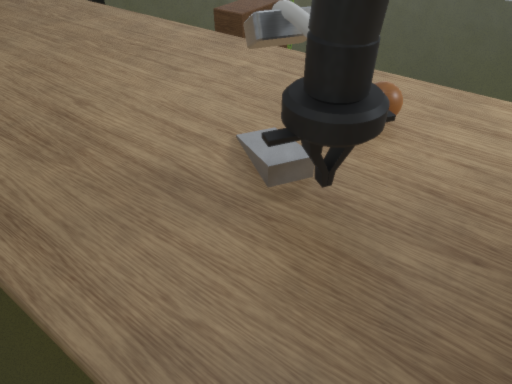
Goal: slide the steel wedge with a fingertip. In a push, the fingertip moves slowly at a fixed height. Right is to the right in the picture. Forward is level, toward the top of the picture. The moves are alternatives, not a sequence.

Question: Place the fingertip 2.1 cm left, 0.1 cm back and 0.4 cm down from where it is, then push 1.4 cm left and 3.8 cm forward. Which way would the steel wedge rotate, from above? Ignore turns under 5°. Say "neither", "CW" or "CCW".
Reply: neither

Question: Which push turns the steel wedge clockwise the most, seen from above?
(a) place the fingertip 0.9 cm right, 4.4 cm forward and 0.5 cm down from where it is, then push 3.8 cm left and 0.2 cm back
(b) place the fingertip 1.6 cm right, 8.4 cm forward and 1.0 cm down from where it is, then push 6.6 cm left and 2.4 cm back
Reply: (a)

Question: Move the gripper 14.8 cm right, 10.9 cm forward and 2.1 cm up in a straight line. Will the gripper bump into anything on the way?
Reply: No

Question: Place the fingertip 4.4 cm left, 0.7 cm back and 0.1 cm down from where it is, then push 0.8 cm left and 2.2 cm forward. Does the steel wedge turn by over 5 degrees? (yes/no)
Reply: yes

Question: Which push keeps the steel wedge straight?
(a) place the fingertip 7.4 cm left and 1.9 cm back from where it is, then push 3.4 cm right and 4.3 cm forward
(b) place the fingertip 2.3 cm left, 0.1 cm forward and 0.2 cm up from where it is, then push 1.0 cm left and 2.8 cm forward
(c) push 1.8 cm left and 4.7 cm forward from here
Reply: (b)

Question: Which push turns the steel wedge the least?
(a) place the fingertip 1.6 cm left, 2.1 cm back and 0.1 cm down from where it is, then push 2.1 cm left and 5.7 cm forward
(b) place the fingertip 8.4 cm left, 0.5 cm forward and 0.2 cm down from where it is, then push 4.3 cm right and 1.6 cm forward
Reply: (a)

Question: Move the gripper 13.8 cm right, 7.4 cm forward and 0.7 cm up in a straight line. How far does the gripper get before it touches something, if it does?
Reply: All the way
